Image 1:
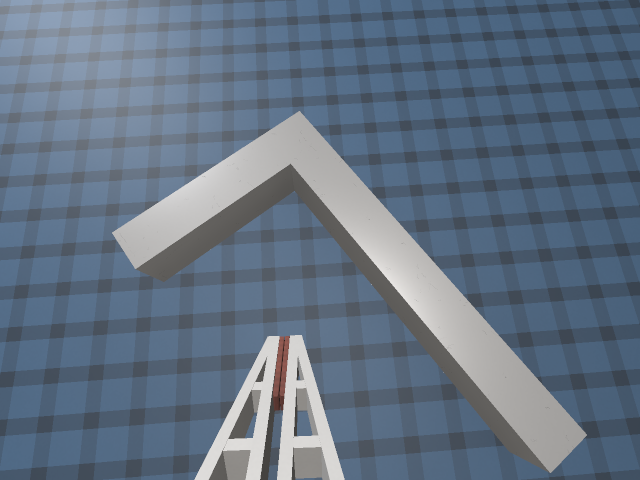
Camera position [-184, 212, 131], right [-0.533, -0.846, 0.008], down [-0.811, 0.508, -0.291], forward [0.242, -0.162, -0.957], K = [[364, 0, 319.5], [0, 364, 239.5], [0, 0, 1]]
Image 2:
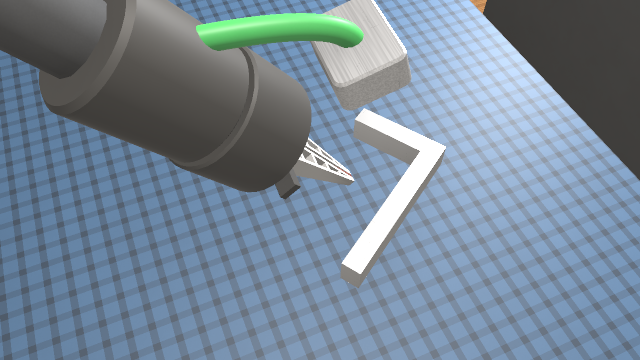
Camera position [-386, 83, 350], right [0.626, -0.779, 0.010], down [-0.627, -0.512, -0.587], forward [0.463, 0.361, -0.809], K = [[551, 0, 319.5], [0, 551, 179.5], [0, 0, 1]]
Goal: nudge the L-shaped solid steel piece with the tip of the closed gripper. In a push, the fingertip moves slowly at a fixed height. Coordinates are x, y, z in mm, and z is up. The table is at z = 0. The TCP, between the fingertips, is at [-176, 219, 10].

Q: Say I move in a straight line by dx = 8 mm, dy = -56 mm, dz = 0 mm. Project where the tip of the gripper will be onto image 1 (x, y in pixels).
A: [411, 234]

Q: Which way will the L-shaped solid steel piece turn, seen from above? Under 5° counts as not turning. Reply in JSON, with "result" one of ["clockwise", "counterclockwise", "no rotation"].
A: {"result": "counterclockwise"}
